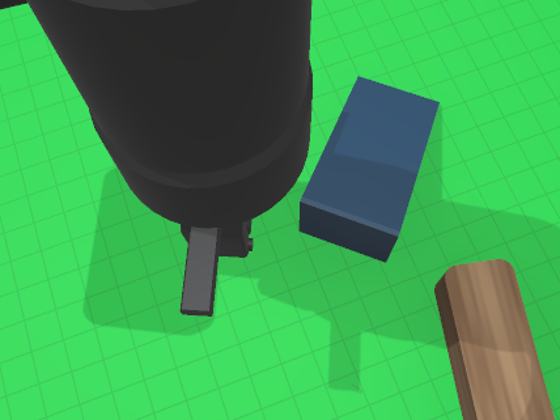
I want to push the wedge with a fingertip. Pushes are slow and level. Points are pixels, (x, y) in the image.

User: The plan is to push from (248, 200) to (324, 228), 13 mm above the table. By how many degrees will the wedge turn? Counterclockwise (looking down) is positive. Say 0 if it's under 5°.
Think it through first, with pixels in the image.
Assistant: In the image, it goes mostly right.
The center of mass is at (365, 177).
The push's line passes below the center of mass.
Pushing right, below the center of mass, turns it counterclockwise.
Answer: 21
